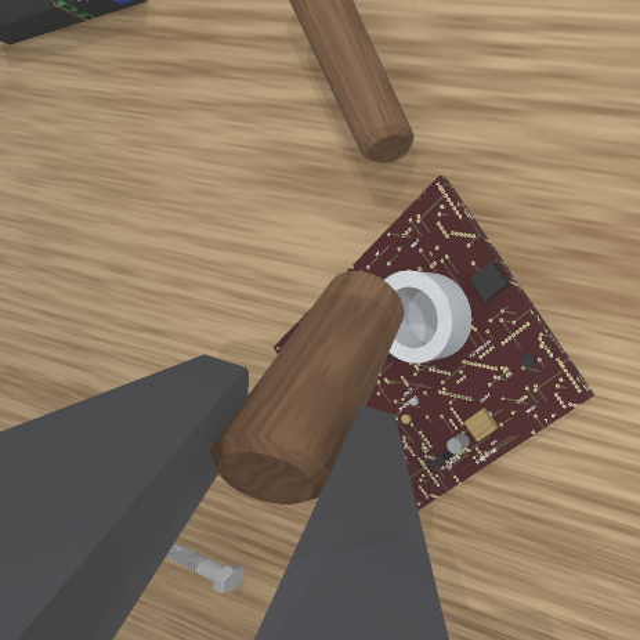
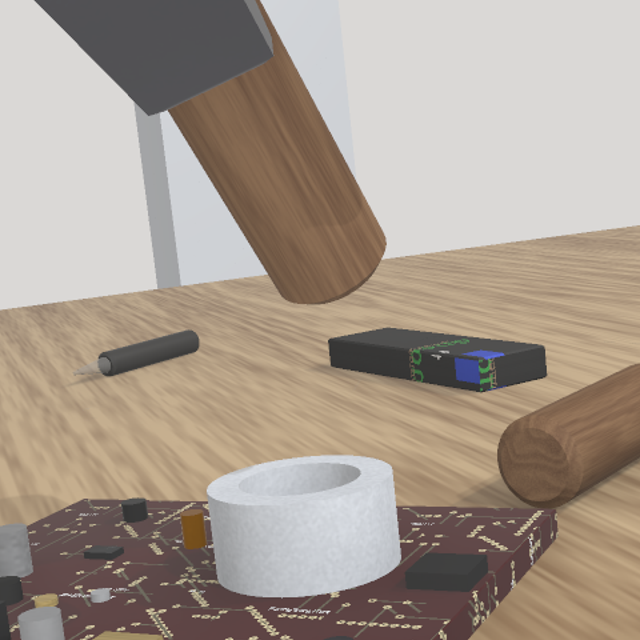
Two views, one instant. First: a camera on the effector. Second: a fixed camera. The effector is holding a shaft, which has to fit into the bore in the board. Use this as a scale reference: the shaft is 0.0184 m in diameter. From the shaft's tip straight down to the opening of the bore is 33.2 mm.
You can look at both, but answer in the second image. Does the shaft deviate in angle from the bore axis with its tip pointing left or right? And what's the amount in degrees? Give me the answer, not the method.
right, 21°

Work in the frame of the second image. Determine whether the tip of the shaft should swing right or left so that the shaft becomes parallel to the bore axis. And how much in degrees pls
left, 21°

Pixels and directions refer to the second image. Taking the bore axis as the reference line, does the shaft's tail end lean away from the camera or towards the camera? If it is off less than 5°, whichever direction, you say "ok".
towards

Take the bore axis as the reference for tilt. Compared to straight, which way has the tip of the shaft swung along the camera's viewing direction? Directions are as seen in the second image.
Away from the camera

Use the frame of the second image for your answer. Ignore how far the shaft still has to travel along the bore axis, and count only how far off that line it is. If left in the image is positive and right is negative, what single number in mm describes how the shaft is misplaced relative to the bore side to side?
-9 mm

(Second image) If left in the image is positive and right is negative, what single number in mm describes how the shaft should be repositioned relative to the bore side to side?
+9 mm

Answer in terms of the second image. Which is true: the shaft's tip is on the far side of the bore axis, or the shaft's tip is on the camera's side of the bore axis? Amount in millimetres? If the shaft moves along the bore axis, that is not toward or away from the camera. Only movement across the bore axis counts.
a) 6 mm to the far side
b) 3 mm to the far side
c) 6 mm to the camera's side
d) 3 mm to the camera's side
c

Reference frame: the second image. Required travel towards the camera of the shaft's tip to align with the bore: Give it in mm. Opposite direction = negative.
-6

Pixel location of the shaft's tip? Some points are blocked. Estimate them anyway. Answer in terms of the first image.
x=368, y=300

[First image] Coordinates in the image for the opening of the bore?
x=410, y=318

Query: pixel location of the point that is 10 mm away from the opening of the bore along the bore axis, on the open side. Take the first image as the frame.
x=392, y=319

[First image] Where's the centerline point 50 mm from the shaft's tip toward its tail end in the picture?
x=282, y=454

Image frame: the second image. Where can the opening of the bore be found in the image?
x=299, y=478

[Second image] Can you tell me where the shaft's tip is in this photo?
x=336, y=272

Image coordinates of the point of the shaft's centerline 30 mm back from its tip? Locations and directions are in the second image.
x=246, y=113

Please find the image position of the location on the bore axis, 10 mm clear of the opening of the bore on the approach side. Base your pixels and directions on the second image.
x=293, y=418

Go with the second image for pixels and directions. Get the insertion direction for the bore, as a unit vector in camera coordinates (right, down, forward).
[0.10, 0.98, 0.17]

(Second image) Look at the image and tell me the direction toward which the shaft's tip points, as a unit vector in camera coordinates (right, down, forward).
[0.41, 0.70, 0.58]

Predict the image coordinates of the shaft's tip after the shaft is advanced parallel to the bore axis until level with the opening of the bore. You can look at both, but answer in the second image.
x=358, y=482

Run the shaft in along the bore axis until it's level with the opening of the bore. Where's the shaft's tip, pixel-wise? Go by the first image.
x=436, y=301
